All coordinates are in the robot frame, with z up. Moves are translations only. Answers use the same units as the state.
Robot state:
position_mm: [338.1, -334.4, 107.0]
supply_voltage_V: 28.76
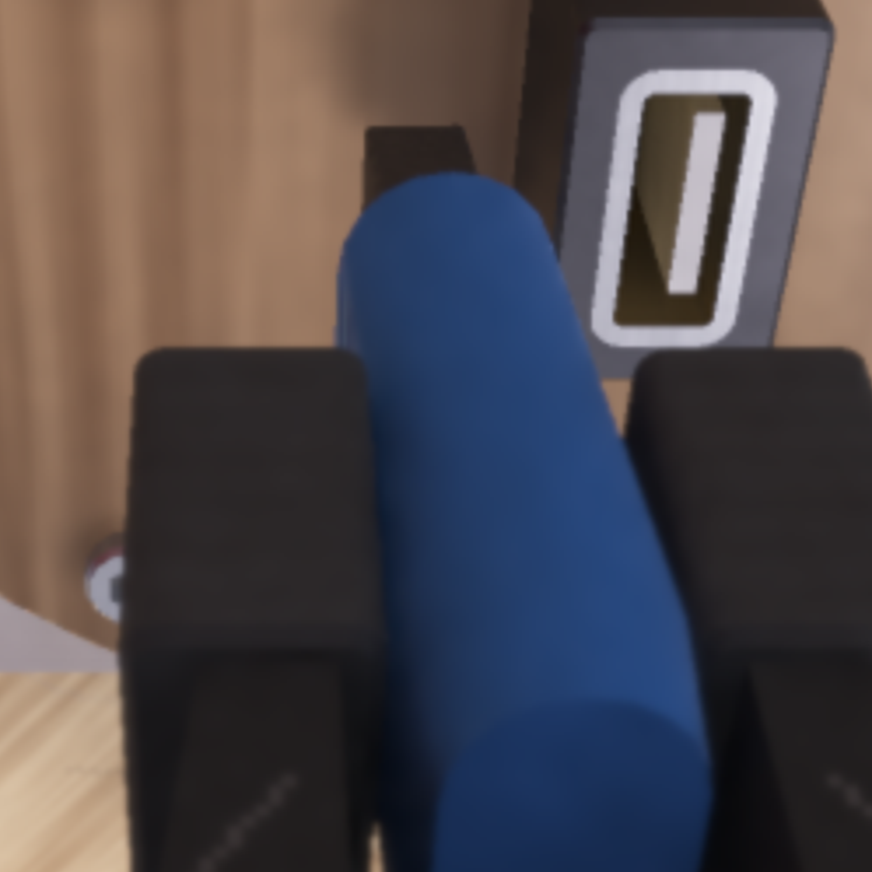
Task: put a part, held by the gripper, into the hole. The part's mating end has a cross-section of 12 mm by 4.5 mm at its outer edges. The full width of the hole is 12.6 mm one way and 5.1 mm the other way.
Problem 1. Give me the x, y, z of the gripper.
[338.1, -334.4, 107.0]
